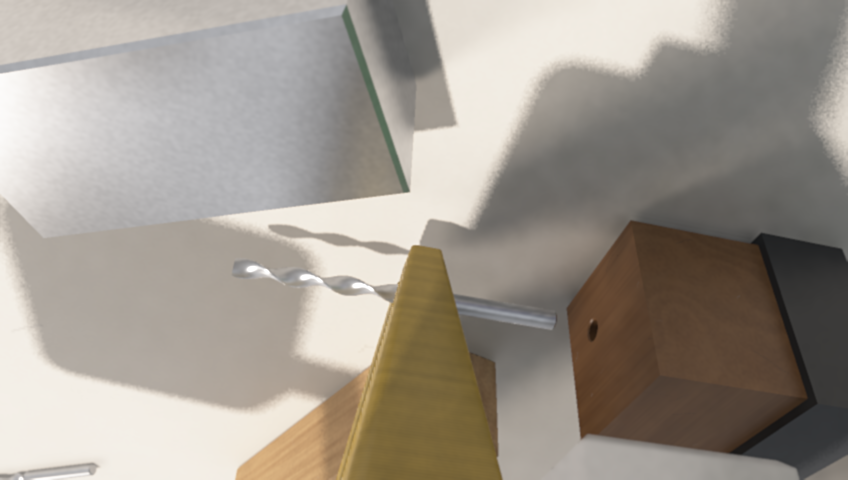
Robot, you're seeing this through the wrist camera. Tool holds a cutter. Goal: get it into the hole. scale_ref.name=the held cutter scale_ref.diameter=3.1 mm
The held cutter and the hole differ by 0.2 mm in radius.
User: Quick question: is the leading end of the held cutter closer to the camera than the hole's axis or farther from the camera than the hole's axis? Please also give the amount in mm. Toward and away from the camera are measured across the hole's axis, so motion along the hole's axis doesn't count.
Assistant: 1.1 mm closer

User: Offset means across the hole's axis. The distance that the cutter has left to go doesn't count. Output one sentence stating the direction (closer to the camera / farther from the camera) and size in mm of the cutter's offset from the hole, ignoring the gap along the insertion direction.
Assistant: The cutter is 1.1 mm closer to the camera.

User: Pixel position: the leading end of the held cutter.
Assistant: (554, 320)

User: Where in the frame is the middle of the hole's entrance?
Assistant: (592, 330)

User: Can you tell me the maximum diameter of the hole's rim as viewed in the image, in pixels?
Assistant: 22

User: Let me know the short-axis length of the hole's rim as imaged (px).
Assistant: 9

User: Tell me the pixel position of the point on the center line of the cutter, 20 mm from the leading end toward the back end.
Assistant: (431, 299)

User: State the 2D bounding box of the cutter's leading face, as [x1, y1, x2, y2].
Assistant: [550, 310, 557, 330]

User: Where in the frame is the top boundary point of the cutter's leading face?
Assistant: (555, 310)

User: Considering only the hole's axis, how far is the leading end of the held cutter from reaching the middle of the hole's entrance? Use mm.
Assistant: 7.1 mm

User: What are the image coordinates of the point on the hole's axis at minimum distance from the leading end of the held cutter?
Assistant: (551, 323)

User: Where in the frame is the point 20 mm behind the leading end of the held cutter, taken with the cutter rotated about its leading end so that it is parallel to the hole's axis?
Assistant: (431, 299)

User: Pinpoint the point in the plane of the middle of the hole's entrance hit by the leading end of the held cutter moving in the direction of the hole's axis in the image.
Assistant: (595, 327)
